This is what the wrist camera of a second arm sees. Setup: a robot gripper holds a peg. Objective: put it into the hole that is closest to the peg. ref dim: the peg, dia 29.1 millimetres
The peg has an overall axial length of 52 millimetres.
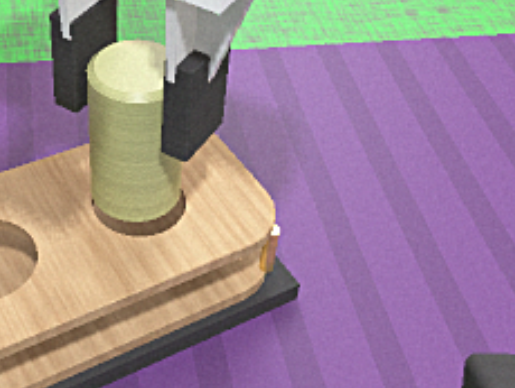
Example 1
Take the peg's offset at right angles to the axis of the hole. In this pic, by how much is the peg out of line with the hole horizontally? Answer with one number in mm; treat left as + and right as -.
+1.2 mm
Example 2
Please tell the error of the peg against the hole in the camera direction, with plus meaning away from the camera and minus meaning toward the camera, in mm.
-3.7 mm
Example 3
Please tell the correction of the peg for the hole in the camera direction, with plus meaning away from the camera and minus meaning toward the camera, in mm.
+3.7 mm
